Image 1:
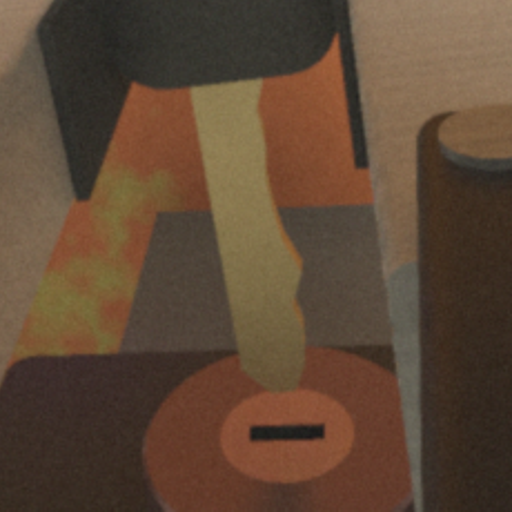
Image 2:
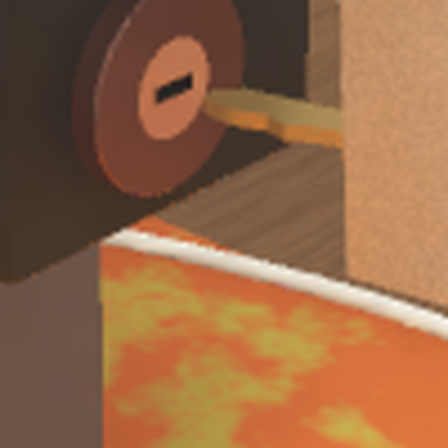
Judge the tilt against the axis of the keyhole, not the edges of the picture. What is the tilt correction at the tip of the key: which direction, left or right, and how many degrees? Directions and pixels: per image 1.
Left, 5°
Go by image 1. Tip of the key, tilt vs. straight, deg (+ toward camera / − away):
-2°
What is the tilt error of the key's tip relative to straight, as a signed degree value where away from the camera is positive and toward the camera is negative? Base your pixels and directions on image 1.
+2°
